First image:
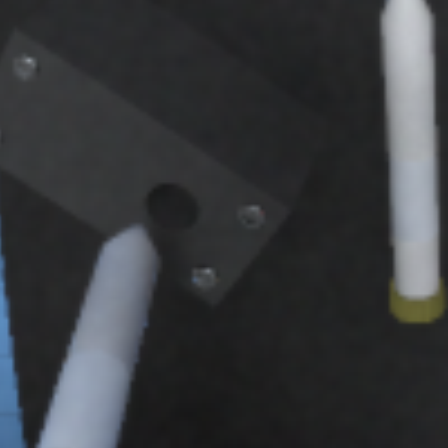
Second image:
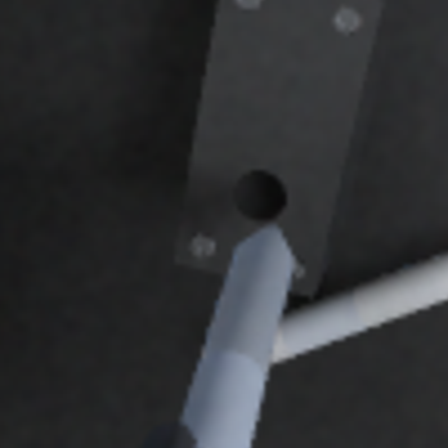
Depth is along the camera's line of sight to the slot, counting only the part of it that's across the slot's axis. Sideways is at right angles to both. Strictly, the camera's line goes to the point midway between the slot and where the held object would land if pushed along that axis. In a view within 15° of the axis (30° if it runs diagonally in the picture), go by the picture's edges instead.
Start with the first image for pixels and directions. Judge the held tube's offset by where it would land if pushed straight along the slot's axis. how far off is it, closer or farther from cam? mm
closer, 7 mm

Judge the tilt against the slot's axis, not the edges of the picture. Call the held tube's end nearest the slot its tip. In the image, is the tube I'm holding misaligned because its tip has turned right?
No

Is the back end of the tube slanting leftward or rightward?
It slants rightward.
